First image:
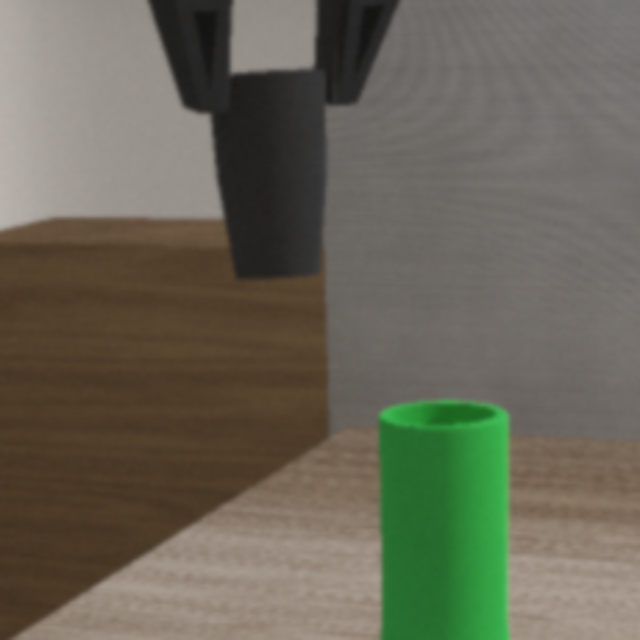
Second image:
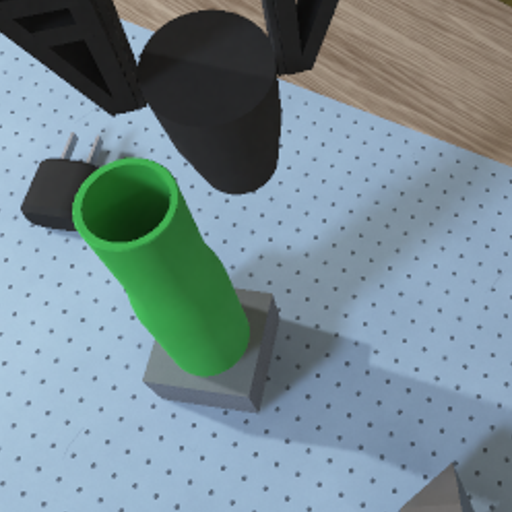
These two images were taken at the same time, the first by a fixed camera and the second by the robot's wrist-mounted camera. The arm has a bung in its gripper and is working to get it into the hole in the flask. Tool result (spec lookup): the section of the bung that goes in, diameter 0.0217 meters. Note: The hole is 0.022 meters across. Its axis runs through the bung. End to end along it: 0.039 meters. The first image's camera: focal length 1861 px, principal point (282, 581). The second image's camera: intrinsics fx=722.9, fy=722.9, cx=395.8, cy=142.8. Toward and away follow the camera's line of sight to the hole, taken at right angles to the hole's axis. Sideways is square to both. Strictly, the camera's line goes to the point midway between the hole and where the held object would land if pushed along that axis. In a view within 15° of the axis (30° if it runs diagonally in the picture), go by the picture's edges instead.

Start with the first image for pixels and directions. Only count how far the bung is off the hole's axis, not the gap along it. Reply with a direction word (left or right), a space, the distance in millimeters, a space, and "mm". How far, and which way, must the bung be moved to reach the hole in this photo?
right 32.4 mm
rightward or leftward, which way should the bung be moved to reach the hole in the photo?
rightward
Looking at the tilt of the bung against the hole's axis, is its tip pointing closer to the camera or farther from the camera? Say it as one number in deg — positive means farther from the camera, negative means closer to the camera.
-5.2
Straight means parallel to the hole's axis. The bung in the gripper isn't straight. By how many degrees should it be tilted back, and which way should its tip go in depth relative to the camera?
5.2°, tip away from the camera
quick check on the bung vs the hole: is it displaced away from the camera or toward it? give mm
toward the camera, 5.4 mm
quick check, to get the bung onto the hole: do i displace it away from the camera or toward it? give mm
away from the camera, 5.4 mm
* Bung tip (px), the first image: (278, 276)
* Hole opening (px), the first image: (442, 413)
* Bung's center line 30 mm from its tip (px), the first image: (268, 120)
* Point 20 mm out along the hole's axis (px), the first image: (441, 316)
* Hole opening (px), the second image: (126, 202)
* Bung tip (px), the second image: (239, 158)
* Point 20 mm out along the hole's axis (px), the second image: (102, 163)
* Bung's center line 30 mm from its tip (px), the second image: (215, 91)
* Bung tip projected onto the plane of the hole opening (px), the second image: (255, 216)
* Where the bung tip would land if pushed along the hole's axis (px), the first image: (283, 423)
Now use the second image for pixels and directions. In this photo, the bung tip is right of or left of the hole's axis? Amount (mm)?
Right, 27.1 mm
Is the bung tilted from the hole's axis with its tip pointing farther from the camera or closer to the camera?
Farther
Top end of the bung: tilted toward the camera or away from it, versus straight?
Toward
